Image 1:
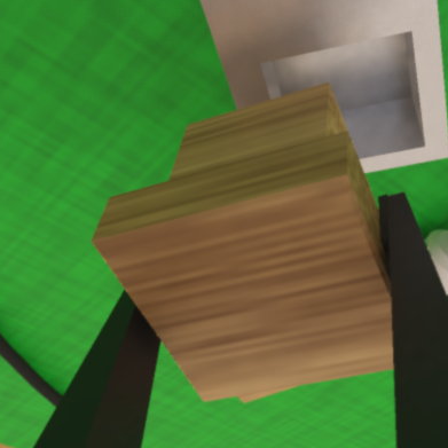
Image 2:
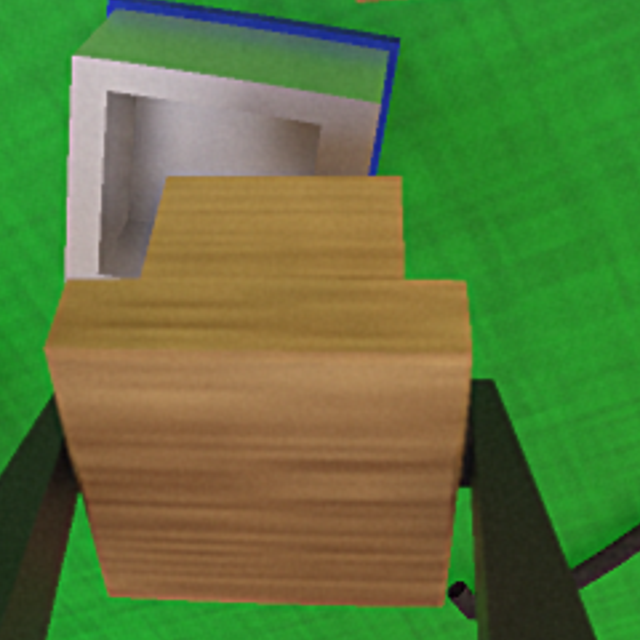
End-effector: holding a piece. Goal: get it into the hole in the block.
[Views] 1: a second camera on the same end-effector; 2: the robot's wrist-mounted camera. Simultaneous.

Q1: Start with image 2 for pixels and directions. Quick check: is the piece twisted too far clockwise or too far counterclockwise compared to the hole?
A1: counterclockwise

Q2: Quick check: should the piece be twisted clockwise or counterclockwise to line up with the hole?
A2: clockwise

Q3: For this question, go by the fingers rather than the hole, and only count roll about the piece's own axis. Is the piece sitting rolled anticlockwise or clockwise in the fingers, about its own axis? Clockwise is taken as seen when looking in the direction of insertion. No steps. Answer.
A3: clockwise

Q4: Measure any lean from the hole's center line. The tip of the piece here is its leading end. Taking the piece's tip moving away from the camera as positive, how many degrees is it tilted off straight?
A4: -6.5°

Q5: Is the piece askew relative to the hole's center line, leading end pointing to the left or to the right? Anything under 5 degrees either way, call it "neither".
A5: left

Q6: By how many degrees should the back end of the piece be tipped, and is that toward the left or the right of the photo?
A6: 6.4°, toward the left.

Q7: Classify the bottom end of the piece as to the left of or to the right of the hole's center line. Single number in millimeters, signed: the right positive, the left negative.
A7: +18.4

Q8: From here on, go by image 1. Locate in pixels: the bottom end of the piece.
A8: (283, 163)

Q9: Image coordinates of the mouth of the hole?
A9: (347, 107)

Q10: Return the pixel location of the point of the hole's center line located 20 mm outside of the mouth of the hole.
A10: (354, 154)

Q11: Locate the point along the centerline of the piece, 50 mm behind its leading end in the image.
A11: (264, 300)

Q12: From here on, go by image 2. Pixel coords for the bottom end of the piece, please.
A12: (287, 268)

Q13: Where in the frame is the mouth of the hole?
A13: (203, 202)

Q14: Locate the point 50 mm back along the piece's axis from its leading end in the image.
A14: (266, 486)

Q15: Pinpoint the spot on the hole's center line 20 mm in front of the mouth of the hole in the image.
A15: (180, 253)

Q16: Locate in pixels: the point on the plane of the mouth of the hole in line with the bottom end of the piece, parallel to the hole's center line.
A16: (300, 219)

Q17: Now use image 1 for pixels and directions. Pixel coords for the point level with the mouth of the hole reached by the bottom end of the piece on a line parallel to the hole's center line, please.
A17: (281, 120)

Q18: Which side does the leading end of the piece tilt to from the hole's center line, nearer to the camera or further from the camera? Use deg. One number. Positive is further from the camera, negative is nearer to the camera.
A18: +7.0

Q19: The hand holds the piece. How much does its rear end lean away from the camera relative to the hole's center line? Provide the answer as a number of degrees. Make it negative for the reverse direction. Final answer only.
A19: -7.0

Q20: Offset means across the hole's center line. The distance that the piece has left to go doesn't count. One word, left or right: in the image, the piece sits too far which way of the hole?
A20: left

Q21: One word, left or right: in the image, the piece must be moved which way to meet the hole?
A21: right
